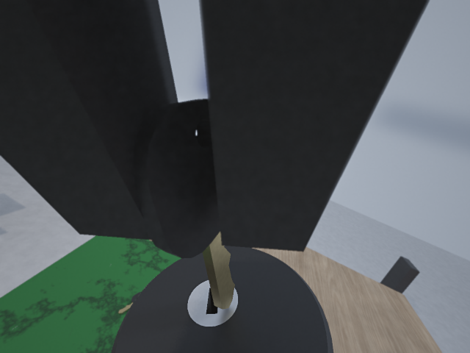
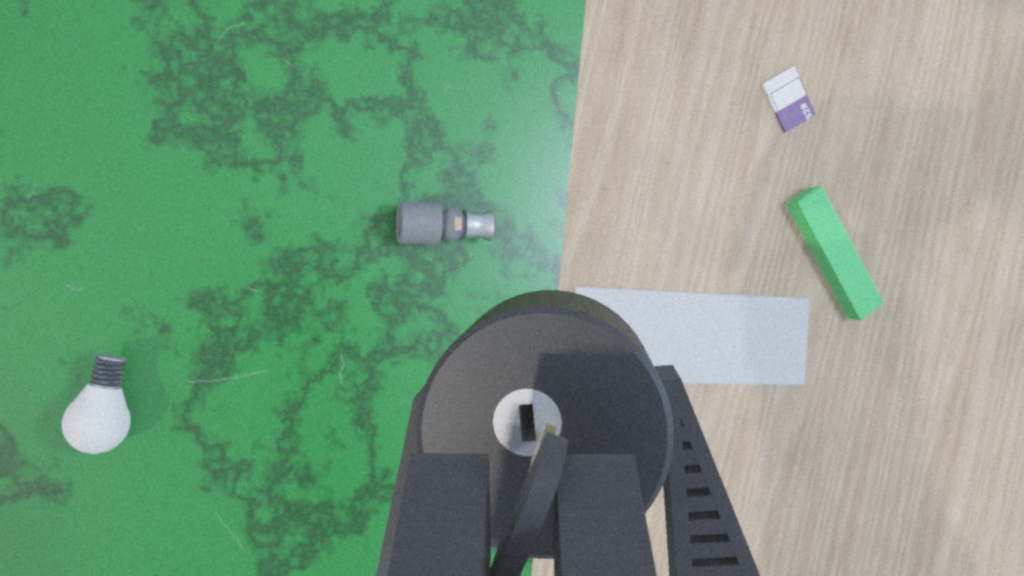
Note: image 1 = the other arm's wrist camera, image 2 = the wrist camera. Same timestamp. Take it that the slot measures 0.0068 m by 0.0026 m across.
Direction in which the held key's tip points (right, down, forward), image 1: [0.09, 0.90, 0.42]
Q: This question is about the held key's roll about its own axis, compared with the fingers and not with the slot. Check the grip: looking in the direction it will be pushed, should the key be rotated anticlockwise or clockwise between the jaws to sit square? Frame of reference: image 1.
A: It should be rotated anticlockwise between the jaws.
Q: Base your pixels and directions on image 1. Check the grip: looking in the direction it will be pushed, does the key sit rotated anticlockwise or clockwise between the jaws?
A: It sits rotated clockwise between the jaws.
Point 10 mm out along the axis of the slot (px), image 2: x=523, y=437
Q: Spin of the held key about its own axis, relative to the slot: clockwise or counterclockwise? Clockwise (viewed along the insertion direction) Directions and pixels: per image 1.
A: Clockwise
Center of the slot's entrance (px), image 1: x=213, y=300
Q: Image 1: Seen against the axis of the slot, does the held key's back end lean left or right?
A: Left
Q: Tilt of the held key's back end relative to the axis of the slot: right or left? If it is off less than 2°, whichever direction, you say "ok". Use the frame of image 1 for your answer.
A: Left
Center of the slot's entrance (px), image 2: x=527, y=422
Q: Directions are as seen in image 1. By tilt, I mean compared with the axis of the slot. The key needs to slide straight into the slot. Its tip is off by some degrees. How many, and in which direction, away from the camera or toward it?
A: 5 degrees, away from the camera.
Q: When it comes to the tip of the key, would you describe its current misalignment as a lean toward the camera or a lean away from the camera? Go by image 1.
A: Away
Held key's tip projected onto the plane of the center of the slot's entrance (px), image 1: x=227, y=306
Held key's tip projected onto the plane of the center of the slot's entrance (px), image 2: x=547, y=431
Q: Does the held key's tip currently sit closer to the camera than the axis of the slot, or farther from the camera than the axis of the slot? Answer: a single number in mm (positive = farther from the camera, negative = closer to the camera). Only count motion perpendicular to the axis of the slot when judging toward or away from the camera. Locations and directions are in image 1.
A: -2
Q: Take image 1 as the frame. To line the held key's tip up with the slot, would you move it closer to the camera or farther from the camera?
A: Farther
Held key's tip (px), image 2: x=547, y=433
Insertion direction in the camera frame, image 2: [0.08, -0.08, 0.99]
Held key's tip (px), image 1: x=226, y=302
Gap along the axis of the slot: 1 mm
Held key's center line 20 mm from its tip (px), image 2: x=535, y=479
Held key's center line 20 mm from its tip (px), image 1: x=214, y=236
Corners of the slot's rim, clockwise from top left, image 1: x=209, y=287, x=219, y=287, x=217, y=313, x=205, y=314
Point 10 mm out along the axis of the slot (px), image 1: x=209, y=268
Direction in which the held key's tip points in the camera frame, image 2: [0.13, -0.18, 0.97]
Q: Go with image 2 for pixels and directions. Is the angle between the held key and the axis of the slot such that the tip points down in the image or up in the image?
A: Up
